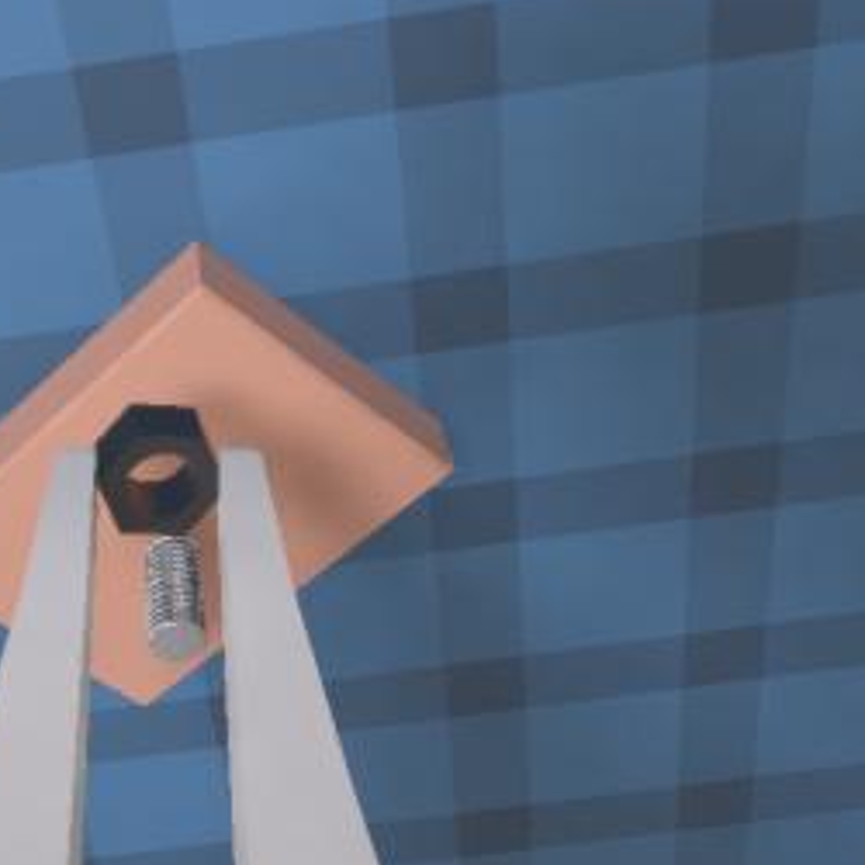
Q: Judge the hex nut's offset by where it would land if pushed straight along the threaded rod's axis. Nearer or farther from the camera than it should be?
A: nearer
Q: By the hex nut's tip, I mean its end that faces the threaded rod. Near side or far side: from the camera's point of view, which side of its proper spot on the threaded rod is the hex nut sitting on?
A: Near side
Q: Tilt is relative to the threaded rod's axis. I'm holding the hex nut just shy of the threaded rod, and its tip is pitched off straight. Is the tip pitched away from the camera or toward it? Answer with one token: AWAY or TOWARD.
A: AWAY
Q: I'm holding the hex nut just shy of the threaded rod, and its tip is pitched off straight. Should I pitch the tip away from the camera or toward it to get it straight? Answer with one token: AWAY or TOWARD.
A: TOWARD
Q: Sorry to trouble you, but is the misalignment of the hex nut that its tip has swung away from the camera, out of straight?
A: Yes
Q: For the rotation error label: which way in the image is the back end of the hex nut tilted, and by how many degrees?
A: Right, 8°
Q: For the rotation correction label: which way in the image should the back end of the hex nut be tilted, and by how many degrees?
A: Left, 8°
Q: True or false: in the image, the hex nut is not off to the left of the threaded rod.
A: False
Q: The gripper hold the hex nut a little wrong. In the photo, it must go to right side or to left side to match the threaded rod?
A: Right side
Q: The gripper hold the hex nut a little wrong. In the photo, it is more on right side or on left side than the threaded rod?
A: Left side
